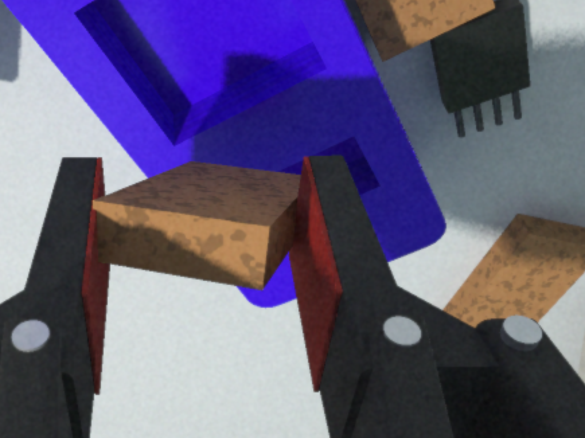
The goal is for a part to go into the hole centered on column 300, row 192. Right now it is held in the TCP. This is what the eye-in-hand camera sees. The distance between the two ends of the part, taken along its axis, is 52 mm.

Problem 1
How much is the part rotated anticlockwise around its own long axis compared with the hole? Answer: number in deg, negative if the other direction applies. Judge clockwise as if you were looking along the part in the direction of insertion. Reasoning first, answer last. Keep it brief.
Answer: Across its tip, its midline runs from [247, 212] to [251, 168]
Matched to the hole, that would run from [258, 210] to [240, 170]
So it's rolled about 32° clockwise
Answer: -32

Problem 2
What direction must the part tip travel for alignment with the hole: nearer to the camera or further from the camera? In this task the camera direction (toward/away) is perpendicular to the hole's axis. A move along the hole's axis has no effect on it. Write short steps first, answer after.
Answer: Tip at [249, 190], hole at [300, 192]
Gap along the axis ≈ 16.1 mm
Pushed straight in, it lands at [243, 147]
Its miss has a component of 54.7 px nearer to the camera
Scale that way ≈ 3.24 px/mm
Offset = 54.7 / 3.24 = 16.9 mm
Answer: further

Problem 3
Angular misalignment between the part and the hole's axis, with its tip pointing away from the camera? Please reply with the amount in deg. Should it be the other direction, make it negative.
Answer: 33

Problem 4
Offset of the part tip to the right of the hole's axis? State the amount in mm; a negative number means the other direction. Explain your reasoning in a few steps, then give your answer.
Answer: Tip at [249, 190], hole at [300, 192]
Gap along the axis ≈ 16.1 mm
Pushed straight in, it lands at [243, 147]
Its miss has a component of 47.8 px to the left
Scale that way ≈ 4.16 px/mm
Offset = 47.8 / 4.16 = 11.5 mm
Answer: -11.5

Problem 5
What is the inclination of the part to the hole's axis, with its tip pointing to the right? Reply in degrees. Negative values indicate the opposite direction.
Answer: 12

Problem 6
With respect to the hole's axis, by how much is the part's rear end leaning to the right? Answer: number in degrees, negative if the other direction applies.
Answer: -12

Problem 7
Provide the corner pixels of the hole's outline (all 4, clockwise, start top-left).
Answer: [220, 198], [354, 136], [380, 186], [253, 241]

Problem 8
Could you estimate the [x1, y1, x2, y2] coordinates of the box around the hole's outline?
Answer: [220, 136, 380, 241]

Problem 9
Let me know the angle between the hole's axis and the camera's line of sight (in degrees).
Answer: 41 degrees
